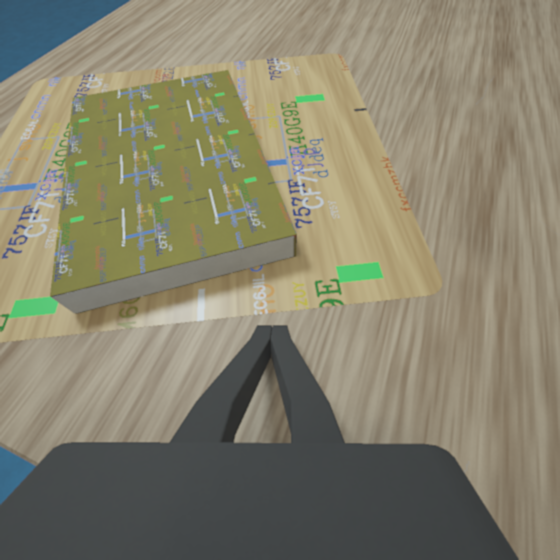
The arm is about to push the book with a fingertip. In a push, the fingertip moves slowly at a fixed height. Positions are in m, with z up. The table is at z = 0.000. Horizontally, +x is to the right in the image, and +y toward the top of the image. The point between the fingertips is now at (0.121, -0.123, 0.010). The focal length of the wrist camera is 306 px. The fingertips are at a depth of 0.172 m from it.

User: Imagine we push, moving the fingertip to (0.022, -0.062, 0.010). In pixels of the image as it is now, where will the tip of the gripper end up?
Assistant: (126, 250)

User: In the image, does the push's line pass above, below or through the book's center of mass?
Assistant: Below it

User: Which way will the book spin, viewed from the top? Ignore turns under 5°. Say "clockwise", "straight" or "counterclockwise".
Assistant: clockwise
